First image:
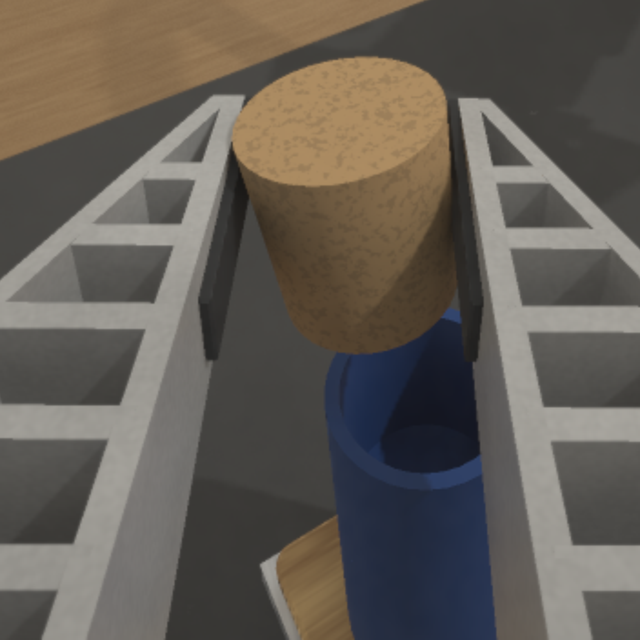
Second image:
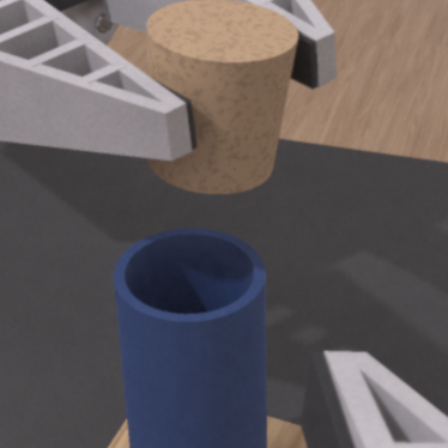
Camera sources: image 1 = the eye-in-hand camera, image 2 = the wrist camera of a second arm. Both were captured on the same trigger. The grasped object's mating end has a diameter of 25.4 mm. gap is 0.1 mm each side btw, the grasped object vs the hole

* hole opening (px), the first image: x=423, y=387
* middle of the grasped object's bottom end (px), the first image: x=371, y=280
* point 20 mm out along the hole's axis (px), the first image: x=420, y=292
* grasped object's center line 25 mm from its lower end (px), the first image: x=342, y=130
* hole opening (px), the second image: x=188, y=272
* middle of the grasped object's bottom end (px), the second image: x=210, y=160
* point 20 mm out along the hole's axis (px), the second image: x=184, y=188
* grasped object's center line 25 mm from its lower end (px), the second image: x=220, y=41
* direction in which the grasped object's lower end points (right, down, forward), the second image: [-0.01, 0.86, 0.50]
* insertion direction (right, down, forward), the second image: [0.10, 0.86, 0.51]
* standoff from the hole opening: 23.3 mm
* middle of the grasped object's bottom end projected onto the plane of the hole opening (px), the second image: x=213, y=257
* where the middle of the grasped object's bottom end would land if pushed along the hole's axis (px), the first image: x=379, y=392
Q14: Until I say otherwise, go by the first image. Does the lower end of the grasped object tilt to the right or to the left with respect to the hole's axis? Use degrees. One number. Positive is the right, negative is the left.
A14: 6
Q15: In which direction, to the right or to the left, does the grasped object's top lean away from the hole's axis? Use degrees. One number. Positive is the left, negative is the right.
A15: 6
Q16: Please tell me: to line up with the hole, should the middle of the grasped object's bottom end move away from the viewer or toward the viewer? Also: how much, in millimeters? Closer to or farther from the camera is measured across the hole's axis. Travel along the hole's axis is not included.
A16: away, 0.4 mm
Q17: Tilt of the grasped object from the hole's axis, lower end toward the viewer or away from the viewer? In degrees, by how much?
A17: toward, 3°
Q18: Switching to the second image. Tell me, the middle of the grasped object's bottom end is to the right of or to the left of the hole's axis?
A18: right
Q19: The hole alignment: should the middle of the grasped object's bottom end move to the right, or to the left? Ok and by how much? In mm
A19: left, 5.0 mm
